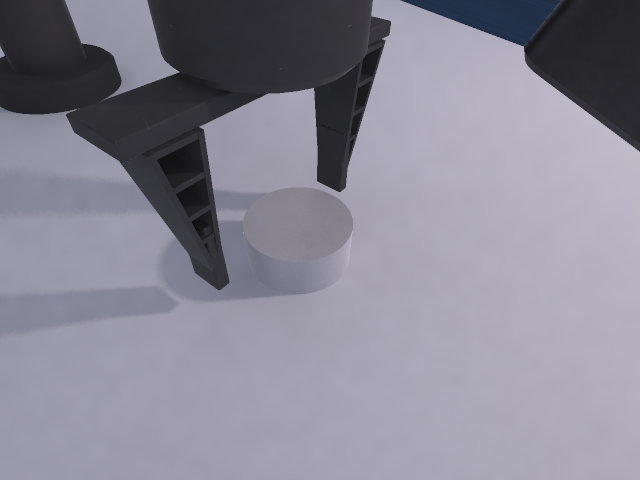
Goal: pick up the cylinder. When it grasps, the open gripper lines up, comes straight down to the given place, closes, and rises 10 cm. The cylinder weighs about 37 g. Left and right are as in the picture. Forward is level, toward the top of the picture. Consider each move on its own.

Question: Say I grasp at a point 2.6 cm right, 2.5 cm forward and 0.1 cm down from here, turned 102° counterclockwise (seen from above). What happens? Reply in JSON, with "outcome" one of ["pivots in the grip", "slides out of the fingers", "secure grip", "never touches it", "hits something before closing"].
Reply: {"outcome": "never touches it"}

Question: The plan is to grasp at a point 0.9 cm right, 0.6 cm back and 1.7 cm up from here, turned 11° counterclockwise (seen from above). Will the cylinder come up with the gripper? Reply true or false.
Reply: false

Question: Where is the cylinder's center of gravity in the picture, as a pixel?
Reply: (298, 237)

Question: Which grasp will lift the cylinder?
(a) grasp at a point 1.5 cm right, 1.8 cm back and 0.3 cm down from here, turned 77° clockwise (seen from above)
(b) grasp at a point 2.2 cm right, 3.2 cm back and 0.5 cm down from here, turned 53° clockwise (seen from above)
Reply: (a)

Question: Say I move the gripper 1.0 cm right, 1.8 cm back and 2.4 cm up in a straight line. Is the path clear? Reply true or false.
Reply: true

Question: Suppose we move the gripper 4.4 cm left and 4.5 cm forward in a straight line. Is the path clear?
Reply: Yes.
